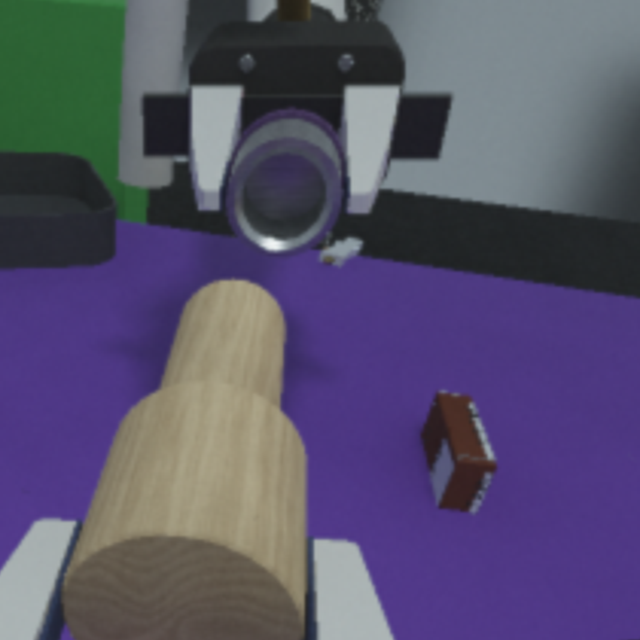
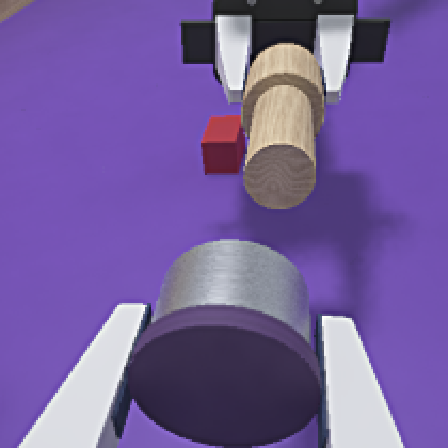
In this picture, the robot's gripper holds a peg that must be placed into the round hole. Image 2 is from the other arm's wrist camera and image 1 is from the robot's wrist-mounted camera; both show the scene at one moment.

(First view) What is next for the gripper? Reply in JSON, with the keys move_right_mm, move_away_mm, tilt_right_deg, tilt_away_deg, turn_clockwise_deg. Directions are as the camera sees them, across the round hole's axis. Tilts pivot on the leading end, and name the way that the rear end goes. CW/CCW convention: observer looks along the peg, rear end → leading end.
{"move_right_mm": 8.0, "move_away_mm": -7.0, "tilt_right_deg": 0, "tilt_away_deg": 0, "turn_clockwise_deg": 0}
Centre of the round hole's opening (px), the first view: (283, 200)
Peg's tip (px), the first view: (231, 331)
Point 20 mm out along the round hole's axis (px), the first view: (280, 226)
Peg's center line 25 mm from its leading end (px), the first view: (220, 390)
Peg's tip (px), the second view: (279, 178)
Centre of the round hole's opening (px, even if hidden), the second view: (234, 300)
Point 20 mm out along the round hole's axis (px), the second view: (241, 246)
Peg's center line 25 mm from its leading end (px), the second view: (281, 143)
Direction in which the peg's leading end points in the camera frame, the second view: [-0.13, 0.68, -0.72]
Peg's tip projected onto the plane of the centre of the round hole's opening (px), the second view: (272, 325)
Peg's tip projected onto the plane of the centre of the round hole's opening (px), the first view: (250, 224)
